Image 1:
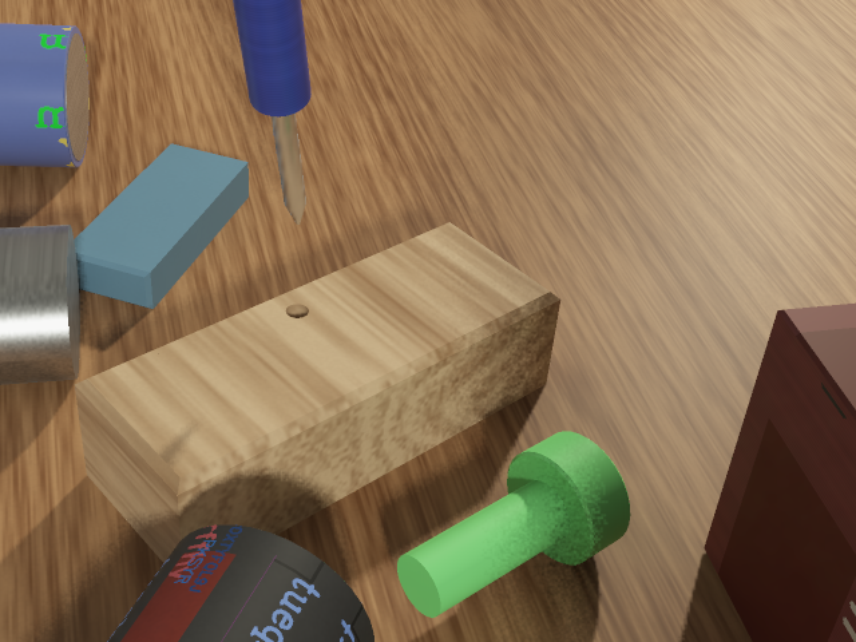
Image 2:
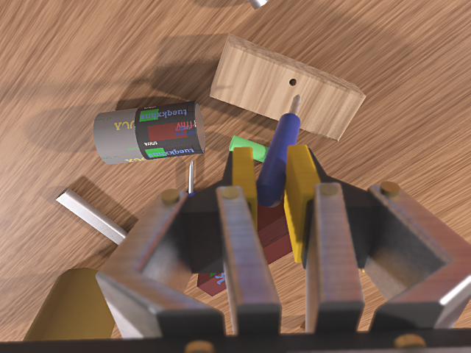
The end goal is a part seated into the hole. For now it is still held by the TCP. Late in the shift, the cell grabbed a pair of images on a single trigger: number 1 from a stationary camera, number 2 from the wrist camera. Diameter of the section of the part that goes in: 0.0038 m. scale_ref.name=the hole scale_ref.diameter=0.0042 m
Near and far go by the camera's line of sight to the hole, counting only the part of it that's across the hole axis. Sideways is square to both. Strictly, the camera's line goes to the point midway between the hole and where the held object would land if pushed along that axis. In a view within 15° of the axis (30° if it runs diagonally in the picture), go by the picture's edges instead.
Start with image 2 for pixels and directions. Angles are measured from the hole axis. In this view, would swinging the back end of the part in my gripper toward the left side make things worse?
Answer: Yes
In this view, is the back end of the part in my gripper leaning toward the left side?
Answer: Yes
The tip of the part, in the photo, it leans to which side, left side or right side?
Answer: right
